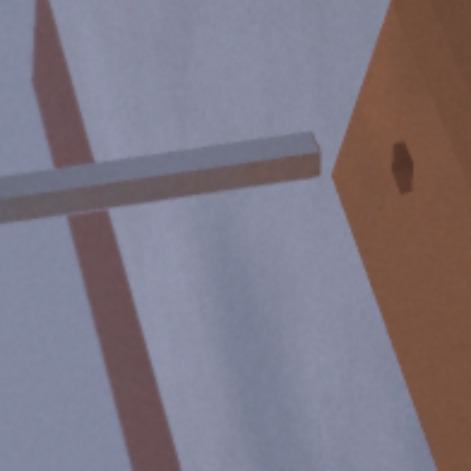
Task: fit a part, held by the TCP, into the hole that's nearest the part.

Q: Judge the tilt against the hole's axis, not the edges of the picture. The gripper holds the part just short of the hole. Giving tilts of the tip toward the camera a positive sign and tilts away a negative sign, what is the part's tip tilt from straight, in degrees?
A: -4°
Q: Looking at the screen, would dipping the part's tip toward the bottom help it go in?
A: Yes
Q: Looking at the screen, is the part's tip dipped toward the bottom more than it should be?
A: No
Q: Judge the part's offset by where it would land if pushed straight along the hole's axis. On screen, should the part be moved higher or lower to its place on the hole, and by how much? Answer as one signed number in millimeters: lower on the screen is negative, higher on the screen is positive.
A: -2 mm
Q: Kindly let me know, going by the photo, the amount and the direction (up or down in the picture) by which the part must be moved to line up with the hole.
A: Down, 2 mm
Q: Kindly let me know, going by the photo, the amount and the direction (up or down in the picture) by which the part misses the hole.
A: Up, 2 mm
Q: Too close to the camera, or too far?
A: Too far.
